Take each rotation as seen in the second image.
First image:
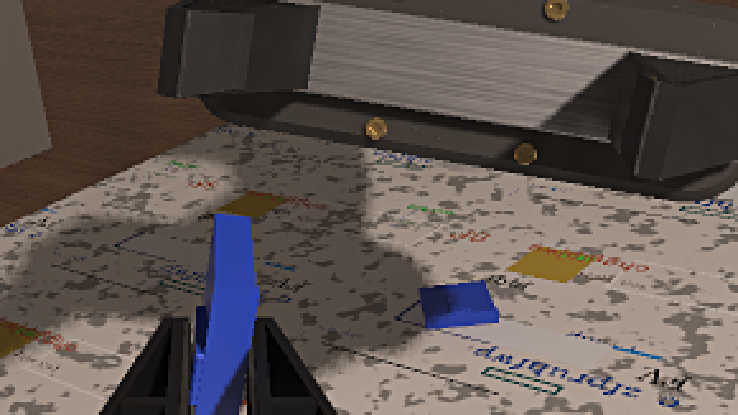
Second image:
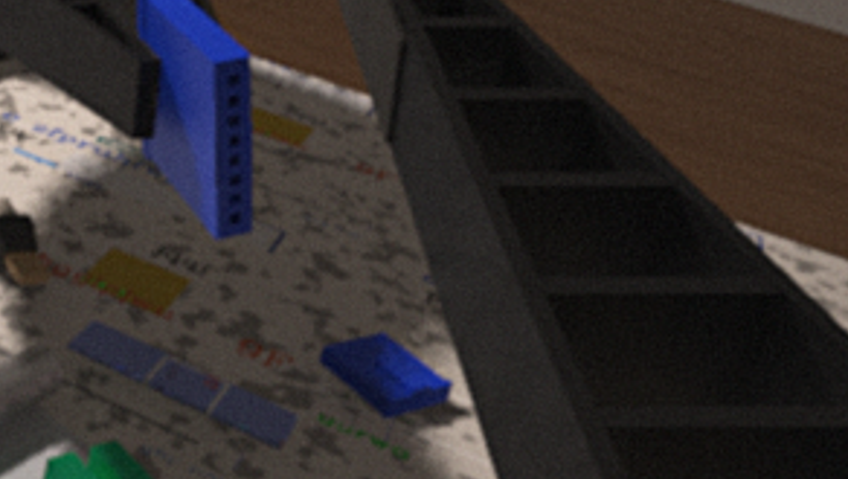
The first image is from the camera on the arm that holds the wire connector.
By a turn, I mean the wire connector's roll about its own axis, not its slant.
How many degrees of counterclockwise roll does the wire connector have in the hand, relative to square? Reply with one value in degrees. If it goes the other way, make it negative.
8
